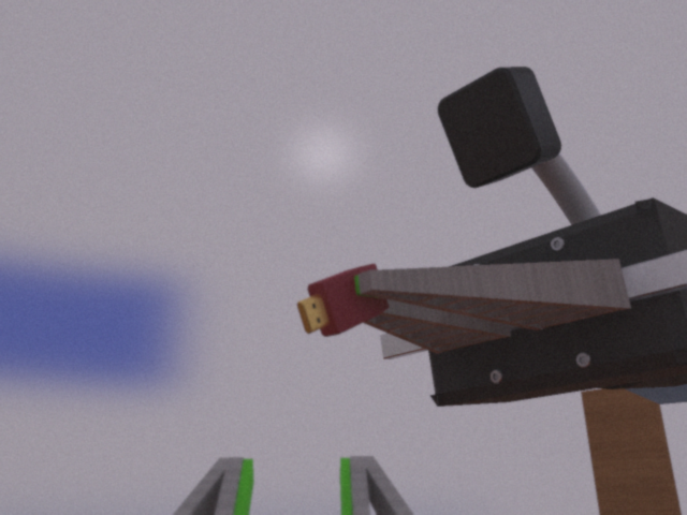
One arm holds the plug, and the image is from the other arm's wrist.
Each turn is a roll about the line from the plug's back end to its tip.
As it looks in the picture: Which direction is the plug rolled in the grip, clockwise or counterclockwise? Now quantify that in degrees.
4° clockwise
